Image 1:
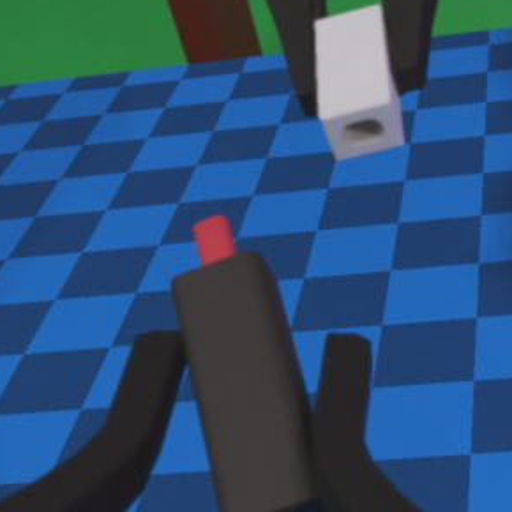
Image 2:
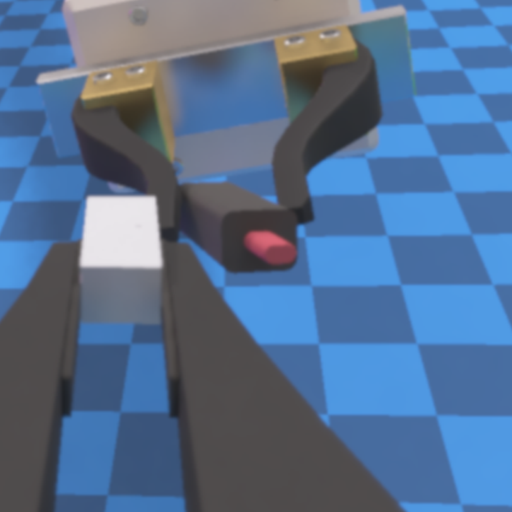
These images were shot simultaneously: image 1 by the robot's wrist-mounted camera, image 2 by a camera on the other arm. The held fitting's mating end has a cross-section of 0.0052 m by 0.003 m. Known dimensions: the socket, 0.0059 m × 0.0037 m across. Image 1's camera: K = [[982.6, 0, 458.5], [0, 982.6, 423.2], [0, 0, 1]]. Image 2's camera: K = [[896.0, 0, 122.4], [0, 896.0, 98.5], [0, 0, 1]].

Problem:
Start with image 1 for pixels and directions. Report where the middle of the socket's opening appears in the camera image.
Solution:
(362, 132)

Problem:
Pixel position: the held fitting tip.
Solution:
(210, 225)

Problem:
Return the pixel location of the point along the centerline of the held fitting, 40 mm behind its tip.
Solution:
(271, 471)

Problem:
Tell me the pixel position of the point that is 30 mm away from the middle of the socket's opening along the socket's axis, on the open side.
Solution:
(375, 288)

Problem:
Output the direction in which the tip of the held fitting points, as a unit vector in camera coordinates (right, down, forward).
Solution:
[-0.30, -0.85, 0.43]

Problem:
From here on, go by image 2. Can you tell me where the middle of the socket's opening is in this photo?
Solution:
(121, 220)

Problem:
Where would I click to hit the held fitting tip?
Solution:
(280, 253)

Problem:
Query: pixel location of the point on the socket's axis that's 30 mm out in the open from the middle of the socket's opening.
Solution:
(121, 157)

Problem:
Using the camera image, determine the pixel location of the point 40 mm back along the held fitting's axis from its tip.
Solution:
(214, 212)

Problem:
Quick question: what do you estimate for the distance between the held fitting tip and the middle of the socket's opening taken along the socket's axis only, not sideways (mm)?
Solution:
3 mm

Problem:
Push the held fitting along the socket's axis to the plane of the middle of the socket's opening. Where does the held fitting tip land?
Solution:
(283, 262)

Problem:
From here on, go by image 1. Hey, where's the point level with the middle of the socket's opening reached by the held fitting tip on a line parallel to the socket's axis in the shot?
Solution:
(211, 211)

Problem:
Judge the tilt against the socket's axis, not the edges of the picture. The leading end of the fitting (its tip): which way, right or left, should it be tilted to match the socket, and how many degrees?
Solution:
Right, 12°

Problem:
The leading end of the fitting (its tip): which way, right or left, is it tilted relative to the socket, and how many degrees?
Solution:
Left, 12°

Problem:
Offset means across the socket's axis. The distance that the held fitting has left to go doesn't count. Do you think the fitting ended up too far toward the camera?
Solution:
No

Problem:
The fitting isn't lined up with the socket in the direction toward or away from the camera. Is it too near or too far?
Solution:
Too far

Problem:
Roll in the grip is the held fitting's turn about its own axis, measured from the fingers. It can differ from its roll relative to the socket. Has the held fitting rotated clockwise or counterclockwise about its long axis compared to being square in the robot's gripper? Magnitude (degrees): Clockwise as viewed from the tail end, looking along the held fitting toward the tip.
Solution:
counterclockwise, 10°

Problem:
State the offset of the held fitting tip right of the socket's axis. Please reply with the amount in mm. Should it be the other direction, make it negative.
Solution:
-21

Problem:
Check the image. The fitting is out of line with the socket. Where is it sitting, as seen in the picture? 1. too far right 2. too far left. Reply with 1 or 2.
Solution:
2

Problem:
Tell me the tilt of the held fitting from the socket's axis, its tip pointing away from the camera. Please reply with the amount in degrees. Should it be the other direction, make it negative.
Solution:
-9

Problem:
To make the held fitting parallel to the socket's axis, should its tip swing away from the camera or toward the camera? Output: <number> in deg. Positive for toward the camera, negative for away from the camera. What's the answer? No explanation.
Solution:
-9

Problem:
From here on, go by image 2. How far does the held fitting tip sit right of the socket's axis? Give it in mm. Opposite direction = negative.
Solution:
+22

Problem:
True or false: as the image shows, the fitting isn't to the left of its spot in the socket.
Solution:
True

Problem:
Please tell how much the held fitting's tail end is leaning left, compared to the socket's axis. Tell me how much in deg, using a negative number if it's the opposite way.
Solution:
+11

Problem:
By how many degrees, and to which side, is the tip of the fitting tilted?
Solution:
11° to the right
